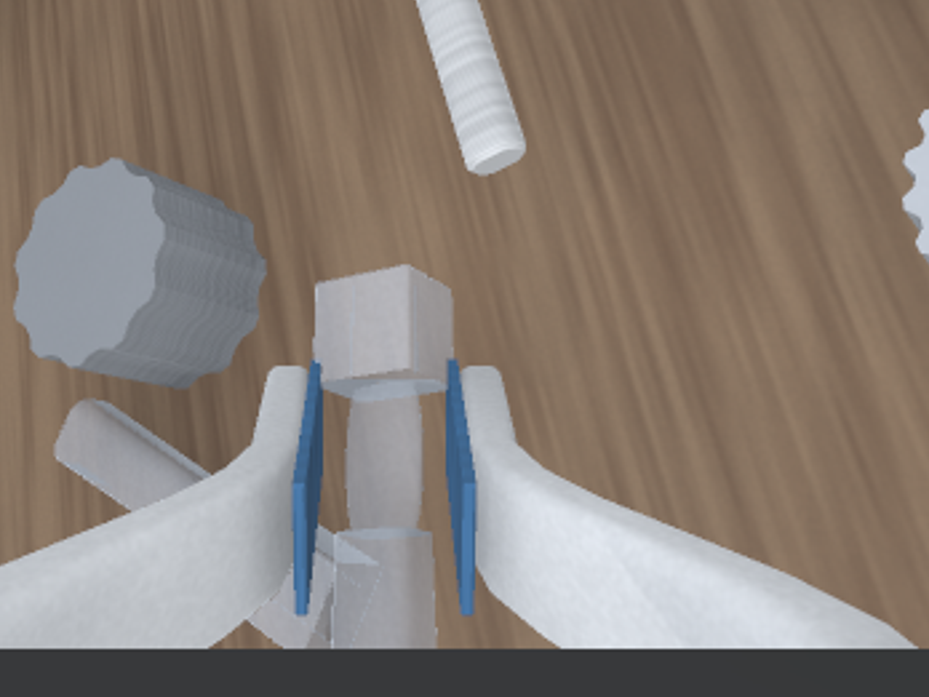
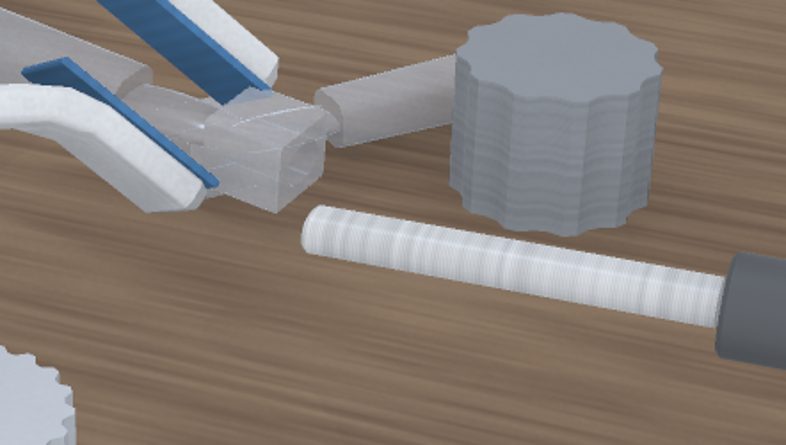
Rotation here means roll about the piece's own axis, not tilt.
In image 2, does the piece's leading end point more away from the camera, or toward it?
toward

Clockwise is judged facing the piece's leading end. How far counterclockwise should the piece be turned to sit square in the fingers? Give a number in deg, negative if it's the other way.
31.7

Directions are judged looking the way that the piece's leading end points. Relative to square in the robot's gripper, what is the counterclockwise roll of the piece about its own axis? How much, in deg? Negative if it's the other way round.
31.7

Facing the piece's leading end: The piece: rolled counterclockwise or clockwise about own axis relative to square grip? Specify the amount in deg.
clockwise, 31.7°
